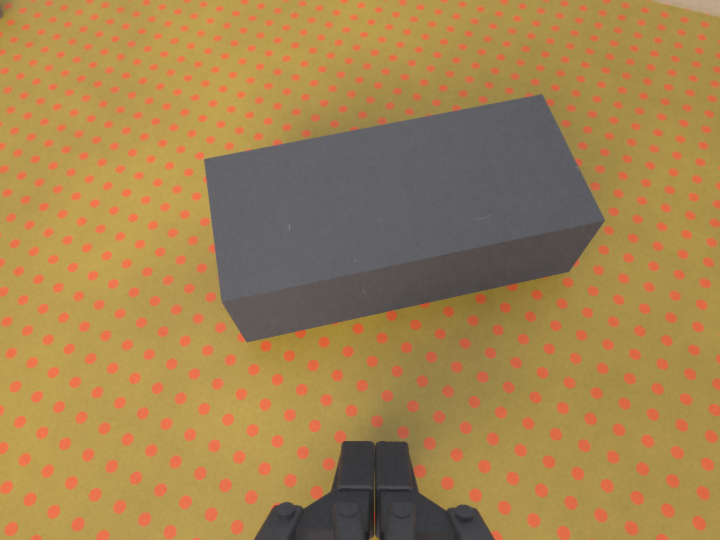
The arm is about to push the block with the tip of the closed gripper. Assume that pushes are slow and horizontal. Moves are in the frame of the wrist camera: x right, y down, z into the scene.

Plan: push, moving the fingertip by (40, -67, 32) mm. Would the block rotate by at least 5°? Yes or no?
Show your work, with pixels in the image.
The push goes from (374, 464) to (483, 244).
In the image, it goes mostly up.
The center of mass is at (394, 218). Projected to the push's height, it's at (393, 232).
The push's line passes right of the center of mass.
Pushing up, right of the center of mass, turns it counterclockwise.
Answer: Yes
